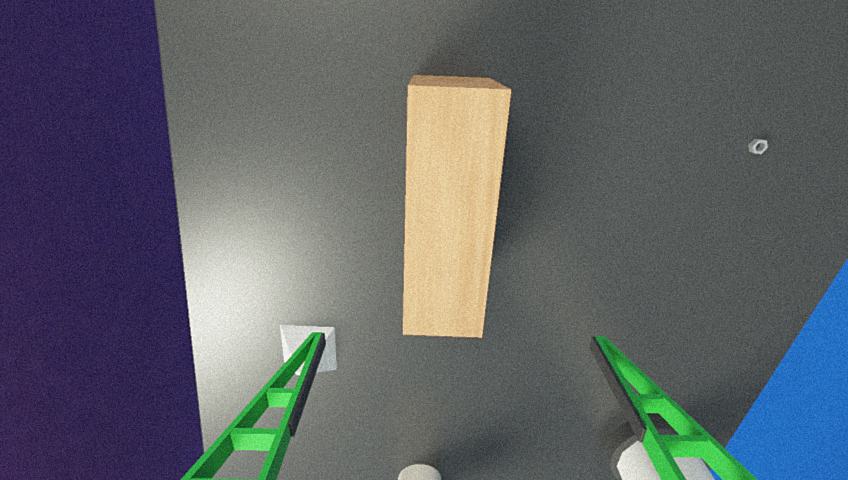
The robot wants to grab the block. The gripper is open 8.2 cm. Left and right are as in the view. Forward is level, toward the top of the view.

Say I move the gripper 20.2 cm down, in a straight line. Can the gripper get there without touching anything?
Yes

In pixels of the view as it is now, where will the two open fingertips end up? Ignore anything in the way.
[386, 166] and [496, 168]

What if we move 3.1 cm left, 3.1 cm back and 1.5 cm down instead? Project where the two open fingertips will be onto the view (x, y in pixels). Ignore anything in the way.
[260, 377] and [479, 381]

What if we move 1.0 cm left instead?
[293, 337] and [558, 341]

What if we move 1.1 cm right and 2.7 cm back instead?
[366, 403] and [609, 407]

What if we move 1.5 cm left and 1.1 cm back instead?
[281, 366] and [536, 370]

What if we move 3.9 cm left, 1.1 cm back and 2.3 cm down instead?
[237, 322] and [458, 325]

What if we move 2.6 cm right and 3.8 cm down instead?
[413, 277] and [623, 280]

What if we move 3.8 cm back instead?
[336, 426] and [571, 430]

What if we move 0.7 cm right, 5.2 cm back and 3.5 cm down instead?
[370, 383] and [558, 386]
